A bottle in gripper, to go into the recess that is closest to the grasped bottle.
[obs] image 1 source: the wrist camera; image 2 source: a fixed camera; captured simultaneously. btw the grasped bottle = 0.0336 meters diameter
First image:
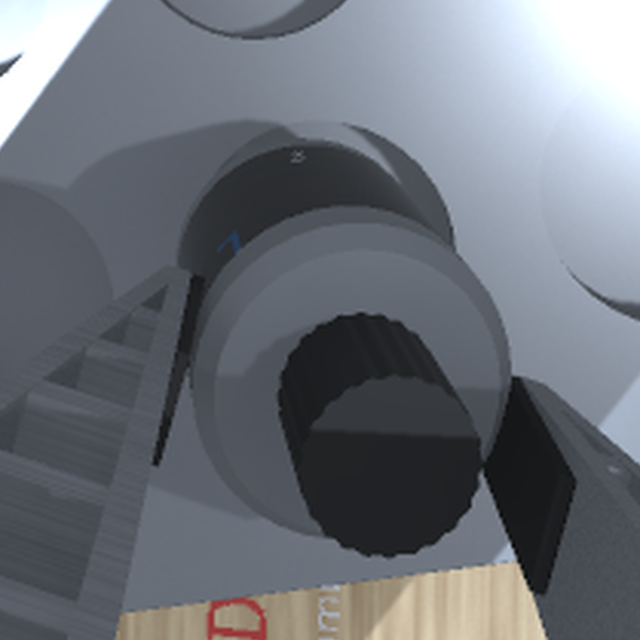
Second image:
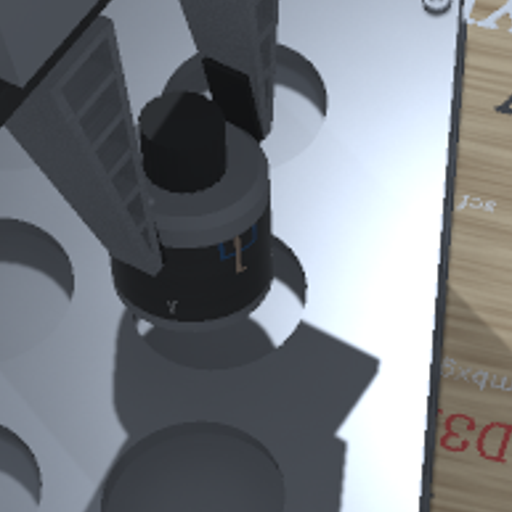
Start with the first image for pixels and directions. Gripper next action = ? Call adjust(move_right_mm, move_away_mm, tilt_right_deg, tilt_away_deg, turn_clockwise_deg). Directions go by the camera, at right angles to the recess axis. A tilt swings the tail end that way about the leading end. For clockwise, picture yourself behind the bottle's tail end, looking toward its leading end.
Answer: adjust(3.4, 2.8, -11, -4, 0)
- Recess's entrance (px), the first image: (322, 252)
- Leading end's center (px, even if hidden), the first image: (297, 255)
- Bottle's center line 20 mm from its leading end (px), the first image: (329, 327)
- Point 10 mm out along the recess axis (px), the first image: (323, 277)
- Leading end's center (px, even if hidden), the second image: (193, 279)
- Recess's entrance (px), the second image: (219, 295)
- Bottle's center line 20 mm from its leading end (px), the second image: (188, 212)
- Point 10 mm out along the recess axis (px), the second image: (211, 269)
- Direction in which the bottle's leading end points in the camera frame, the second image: [-0.11, 0.58, 0.81]
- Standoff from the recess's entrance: 10.2 mm
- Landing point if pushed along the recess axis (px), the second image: (202, 305)
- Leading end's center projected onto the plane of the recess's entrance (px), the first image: (298, 231)
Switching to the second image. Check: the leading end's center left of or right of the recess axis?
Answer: Left
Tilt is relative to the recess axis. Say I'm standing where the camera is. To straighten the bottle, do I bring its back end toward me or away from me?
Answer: Toward
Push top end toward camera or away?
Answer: toward
